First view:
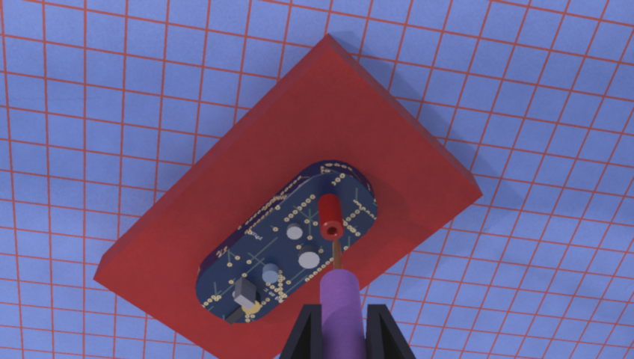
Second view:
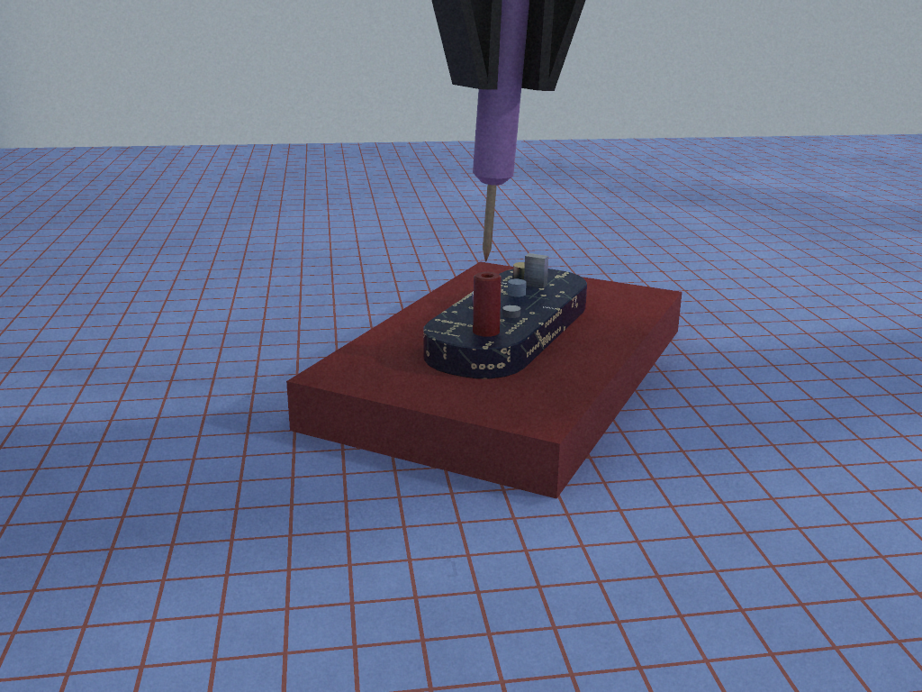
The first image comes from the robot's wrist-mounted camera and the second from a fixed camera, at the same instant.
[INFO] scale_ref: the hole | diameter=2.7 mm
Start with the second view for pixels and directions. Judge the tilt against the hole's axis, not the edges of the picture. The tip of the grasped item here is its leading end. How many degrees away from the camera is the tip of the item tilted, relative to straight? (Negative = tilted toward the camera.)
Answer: 2°
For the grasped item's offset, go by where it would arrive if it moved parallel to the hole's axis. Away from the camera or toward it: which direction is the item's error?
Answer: Toward the camera.
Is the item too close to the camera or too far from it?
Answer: Too close
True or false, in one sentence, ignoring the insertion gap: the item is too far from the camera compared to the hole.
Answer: False, it is not too far from the camera.
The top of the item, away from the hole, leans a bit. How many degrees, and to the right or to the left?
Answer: 3° to the right
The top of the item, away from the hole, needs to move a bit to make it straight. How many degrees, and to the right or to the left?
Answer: 3° to the left
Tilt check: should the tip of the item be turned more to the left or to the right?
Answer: right
